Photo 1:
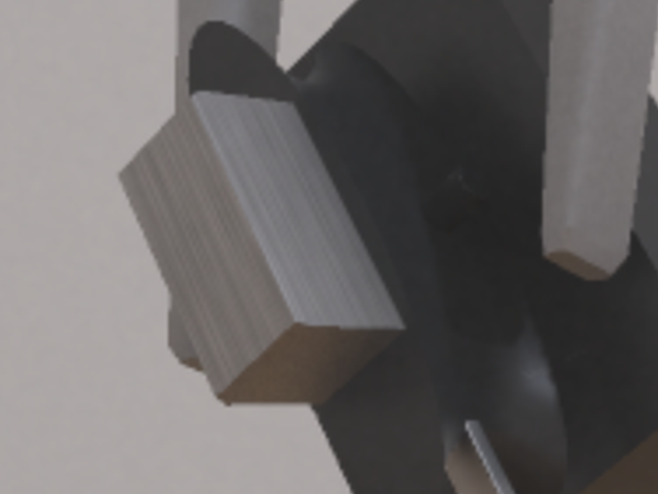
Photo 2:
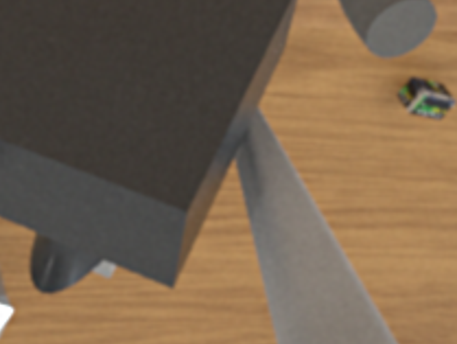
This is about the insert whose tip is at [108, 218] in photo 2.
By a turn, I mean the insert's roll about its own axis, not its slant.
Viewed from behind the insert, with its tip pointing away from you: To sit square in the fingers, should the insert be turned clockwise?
no

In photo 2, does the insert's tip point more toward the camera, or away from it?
away

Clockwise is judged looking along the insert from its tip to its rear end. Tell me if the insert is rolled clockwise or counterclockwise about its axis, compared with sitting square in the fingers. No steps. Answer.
counterclockwise

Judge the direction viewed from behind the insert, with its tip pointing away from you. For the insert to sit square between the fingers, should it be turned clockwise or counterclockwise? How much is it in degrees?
counterclockwise, 23 degrees

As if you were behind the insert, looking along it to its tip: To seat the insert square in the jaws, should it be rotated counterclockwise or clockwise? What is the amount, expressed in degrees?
counterclockwise, 23 degrees
